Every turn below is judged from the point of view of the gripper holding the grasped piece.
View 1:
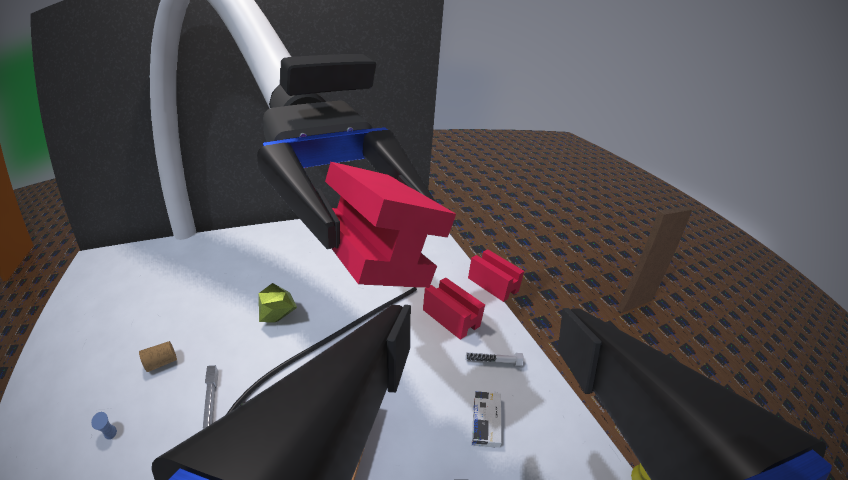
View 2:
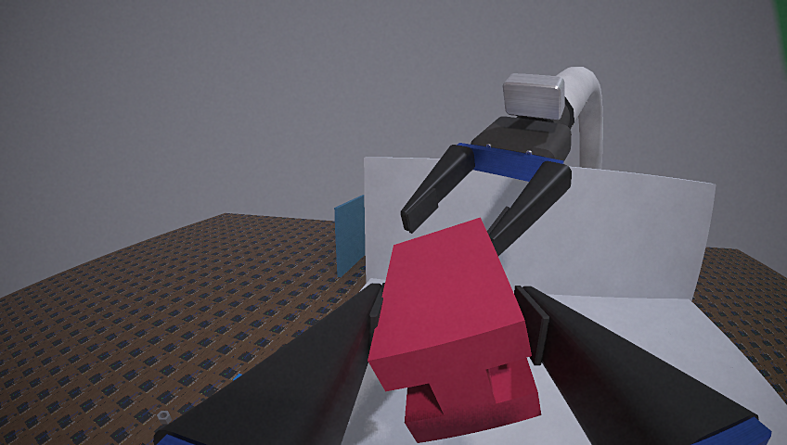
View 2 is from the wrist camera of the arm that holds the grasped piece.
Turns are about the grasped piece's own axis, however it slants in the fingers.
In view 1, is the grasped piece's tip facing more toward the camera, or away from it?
Toward

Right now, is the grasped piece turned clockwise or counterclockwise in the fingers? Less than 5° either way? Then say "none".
Counterclockwise

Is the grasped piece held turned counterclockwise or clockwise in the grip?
Counterclockwise
